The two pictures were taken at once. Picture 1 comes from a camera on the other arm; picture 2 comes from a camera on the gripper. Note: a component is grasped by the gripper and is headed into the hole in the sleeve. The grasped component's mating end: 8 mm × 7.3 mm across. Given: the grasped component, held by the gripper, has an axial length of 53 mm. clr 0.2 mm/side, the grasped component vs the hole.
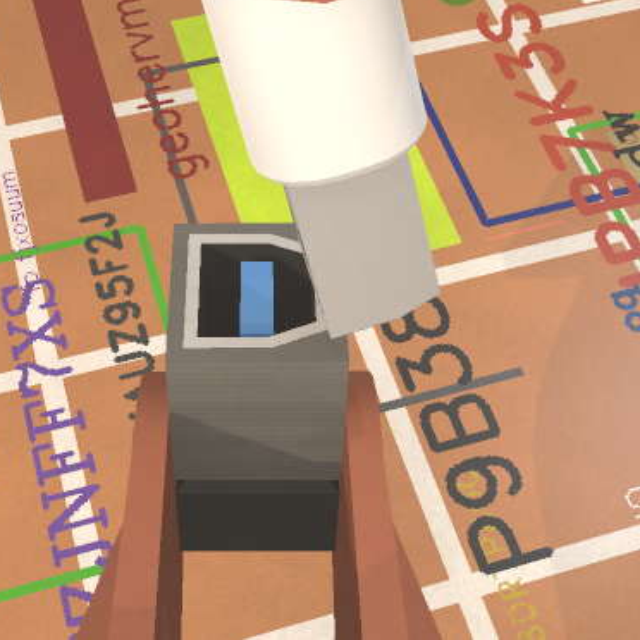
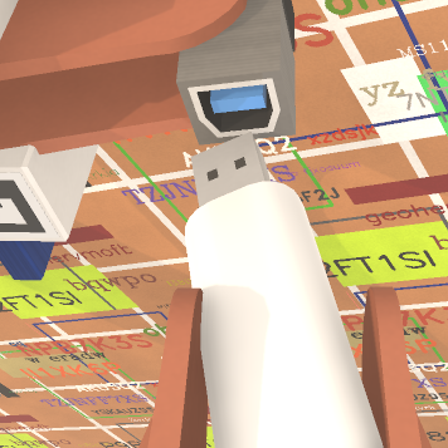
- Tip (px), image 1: x=374, y=289
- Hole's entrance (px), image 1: x=256, y=288
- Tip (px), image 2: x=231, y=164

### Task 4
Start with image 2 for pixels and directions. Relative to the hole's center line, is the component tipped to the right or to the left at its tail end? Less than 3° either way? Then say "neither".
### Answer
Right

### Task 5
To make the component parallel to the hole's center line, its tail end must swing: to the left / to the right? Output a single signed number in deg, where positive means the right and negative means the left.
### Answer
-9
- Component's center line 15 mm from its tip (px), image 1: x=320, y=82

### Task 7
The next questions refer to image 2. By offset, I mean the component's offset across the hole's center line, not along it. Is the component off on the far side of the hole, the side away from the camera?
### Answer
Yes

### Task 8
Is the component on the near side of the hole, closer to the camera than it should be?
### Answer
No
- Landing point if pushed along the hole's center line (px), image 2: x=232, y=150

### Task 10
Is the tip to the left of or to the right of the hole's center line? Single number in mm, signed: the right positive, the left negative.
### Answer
-0.4
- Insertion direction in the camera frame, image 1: [0.00, 0.73, 0.68]
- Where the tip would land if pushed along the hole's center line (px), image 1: x=372, y=313
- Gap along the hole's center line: 2.3 mm
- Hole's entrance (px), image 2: x=237, y=109
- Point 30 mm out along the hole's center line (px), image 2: x=227, y=334
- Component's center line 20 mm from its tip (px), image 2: x=256, y=269

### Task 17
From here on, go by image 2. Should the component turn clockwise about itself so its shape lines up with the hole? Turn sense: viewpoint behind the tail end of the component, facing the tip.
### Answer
Yes

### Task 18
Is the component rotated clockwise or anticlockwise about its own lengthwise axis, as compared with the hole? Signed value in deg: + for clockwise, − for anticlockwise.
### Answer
-10

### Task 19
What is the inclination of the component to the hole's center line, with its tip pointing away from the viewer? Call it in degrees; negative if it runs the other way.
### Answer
17

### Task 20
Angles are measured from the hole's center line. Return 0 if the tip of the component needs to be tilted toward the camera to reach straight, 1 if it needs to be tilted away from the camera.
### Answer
0

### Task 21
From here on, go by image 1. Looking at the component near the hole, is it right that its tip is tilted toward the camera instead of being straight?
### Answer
Yes

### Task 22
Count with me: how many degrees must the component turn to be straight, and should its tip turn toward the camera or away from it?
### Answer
12 degrees, away from the camera.
